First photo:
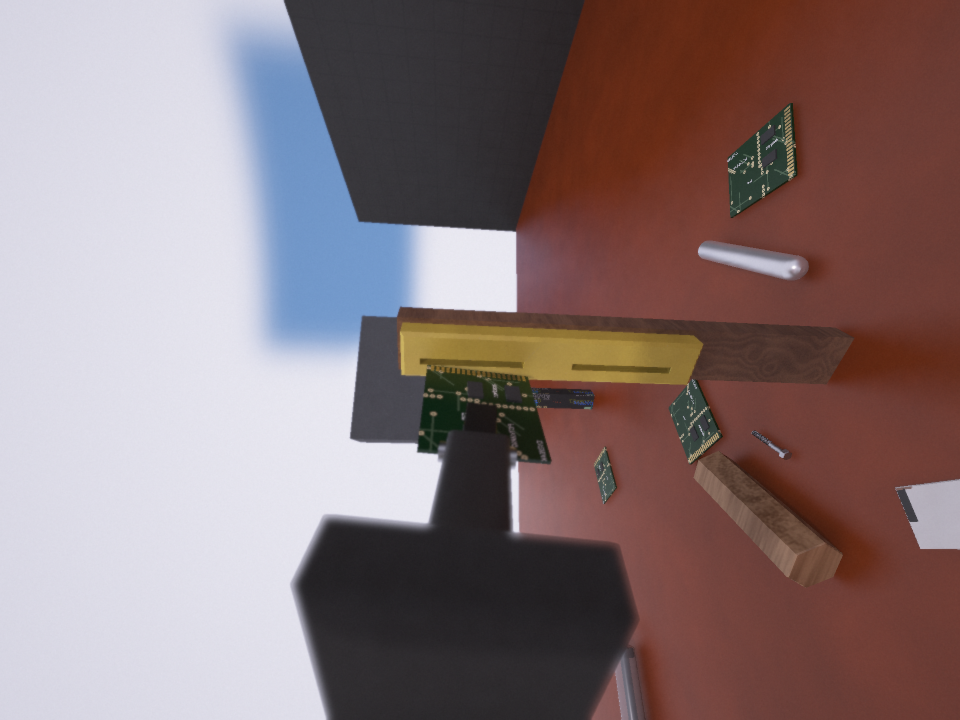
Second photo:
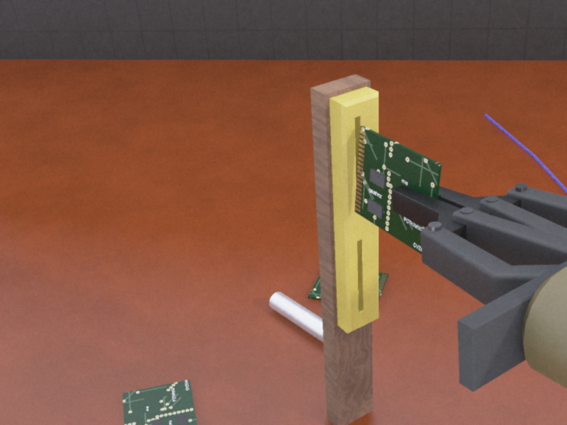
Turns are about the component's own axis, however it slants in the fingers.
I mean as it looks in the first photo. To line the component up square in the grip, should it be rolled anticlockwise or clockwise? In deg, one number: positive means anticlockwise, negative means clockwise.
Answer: 5
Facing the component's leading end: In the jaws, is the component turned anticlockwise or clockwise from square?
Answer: Anticlockwise
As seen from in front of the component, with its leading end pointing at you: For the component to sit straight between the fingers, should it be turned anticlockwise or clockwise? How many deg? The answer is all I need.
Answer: Clockwise, 5 degrees
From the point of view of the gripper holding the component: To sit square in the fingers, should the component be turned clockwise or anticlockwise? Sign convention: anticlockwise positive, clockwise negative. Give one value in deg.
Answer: 5
